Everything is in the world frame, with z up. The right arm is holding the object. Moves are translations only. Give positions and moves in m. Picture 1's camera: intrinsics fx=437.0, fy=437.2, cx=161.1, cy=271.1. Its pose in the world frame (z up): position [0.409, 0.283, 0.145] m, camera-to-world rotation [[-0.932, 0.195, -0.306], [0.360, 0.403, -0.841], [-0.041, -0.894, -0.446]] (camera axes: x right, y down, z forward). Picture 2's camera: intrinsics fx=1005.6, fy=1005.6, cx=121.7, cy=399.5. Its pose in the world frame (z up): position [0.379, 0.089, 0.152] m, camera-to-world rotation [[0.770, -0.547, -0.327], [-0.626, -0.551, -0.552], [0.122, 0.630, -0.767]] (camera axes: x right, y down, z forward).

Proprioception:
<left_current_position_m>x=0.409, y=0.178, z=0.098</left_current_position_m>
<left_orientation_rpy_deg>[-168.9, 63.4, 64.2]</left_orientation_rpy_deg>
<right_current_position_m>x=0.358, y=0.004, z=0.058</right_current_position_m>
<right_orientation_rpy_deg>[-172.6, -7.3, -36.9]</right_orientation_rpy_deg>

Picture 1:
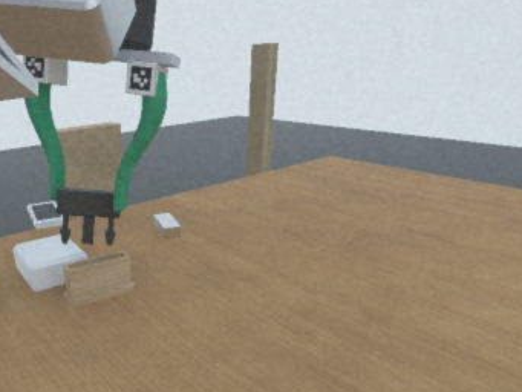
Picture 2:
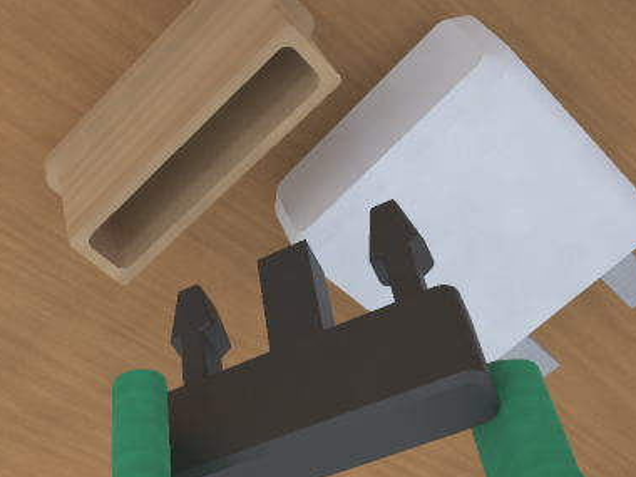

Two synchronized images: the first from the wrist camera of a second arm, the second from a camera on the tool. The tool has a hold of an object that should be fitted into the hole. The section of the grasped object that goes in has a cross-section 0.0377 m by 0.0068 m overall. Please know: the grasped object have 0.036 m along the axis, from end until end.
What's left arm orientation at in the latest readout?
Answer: [-168.9, 63.4, 64.2]

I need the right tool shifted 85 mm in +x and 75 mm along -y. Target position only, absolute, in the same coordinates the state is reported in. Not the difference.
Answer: x=0.443, y=-0.071, z=0.058
